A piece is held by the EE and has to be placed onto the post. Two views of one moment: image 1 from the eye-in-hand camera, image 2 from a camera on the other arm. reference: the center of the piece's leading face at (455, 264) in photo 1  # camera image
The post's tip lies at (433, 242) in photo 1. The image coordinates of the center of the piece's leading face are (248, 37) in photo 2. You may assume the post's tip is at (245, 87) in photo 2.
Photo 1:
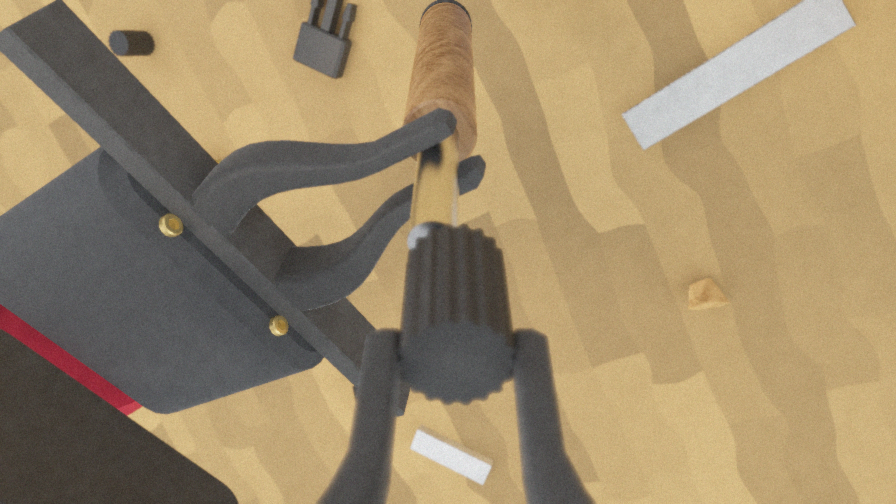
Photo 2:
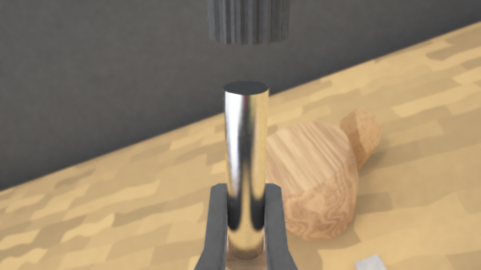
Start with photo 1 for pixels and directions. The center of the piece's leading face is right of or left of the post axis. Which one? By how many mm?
Right, 3.5 mm
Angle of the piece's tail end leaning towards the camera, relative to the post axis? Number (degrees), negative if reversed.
1
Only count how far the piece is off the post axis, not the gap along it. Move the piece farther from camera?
Yes
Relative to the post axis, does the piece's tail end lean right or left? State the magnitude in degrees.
Right, 1 degree
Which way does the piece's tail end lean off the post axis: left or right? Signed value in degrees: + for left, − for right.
-1
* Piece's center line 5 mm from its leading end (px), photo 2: (248, 8)
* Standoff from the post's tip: 8.2 mm
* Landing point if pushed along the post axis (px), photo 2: (248, 80)
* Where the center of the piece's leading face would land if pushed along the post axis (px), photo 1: (455, 233)
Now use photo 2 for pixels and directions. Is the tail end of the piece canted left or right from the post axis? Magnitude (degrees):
0 degrees
